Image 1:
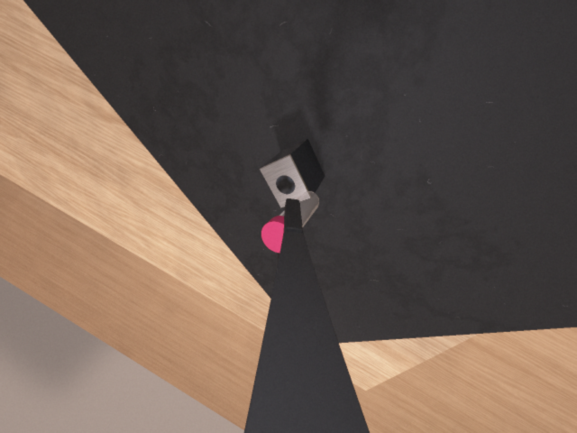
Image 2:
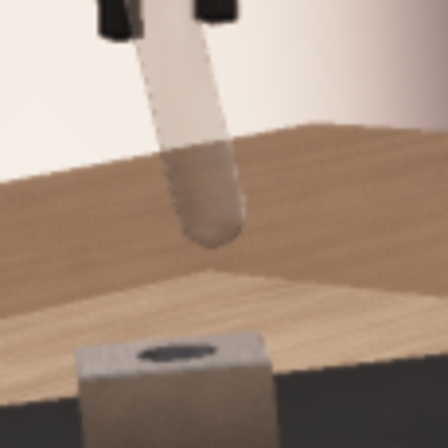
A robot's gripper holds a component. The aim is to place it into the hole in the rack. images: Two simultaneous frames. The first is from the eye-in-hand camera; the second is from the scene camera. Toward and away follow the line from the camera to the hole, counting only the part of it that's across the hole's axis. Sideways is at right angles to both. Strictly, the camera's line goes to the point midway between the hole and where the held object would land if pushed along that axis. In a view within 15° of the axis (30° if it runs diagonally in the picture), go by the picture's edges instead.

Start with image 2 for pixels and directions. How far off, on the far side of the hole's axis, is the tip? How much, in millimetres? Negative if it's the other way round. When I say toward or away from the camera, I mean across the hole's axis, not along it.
27.3

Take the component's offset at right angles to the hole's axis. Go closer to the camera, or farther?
Closer.

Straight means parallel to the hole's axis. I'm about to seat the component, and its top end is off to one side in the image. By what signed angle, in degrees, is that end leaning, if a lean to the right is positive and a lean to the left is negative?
-8°

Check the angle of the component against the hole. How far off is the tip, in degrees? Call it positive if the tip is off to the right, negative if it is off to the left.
+8°

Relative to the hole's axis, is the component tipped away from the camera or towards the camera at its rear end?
away

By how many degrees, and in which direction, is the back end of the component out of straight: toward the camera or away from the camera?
2°, away from the camera

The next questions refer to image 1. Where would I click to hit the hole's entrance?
(285, 184)

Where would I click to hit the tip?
(311, 198)

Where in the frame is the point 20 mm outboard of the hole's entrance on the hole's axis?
(277, 194)

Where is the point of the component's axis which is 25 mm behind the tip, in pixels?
(301, 209)

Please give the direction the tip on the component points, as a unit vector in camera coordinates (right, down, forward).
[0.36, -0.38, 0.85]

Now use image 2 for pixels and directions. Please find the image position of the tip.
(218, 245)

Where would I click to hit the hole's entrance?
(176, 352)

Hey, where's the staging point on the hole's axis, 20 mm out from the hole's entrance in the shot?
(168, 266)

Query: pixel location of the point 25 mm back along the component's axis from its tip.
(193, 140)

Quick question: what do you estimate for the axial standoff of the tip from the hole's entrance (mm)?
19.3

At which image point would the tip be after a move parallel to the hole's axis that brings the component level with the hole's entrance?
(225, 325)

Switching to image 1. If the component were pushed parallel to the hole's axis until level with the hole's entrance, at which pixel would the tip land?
(317, 188)

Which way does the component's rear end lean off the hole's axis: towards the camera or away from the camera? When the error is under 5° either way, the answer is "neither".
towards

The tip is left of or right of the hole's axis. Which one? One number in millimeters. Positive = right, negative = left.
24.7

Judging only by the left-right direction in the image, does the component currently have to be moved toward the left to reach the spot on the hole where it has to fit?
Yes
